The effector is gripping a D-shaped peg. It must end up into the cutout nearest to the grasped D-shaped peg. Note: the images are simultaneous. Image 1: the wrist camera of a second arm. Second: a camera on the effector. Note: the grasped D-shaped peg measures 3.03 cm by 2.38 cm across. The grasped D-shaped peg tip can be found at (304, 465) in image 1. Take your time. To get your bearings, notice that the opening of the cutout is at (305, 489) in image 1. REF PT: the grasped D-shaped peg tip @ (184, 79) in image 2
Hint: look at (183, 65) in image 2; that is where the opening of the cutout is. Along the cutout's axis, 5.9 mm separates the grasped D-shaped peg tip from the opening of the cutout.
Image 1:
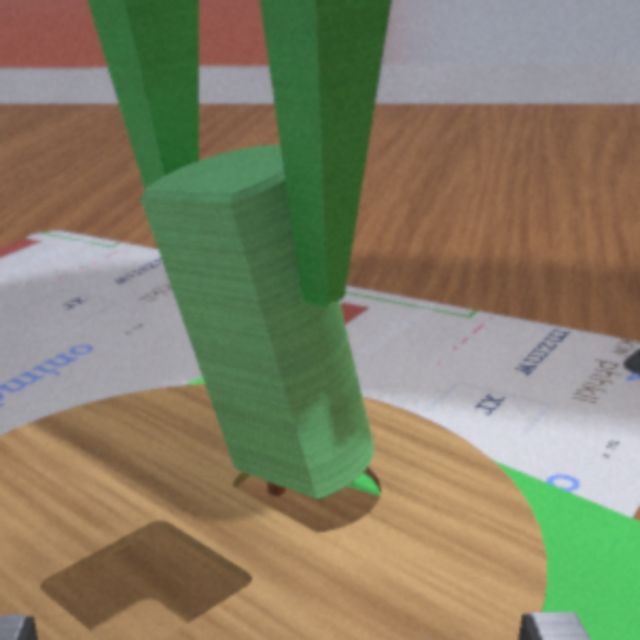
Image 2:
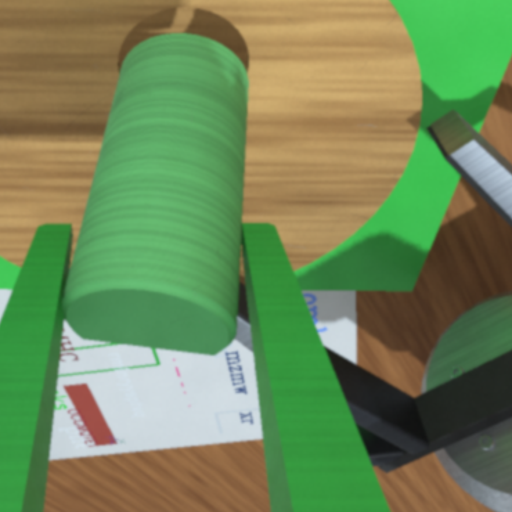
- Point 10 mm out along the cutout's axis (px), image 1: (303, 449)
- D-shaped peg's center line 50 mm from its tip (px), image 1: (236, 237)
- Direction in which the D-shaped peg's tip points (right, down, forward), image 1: [0.26, 0.79, 0.56]
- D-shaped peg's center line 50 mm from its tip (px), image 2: (155, 269)
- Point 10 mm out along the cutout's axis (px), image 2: (185, 89)
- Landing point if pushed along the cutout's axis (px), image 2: (183, 65)
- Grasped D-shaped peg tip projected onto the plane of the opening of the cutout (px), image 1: (305, 489)

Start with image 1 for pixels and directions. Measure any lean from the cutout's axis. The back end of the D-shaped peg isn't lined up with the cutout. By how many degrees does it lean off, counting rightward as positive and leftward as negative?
-12°
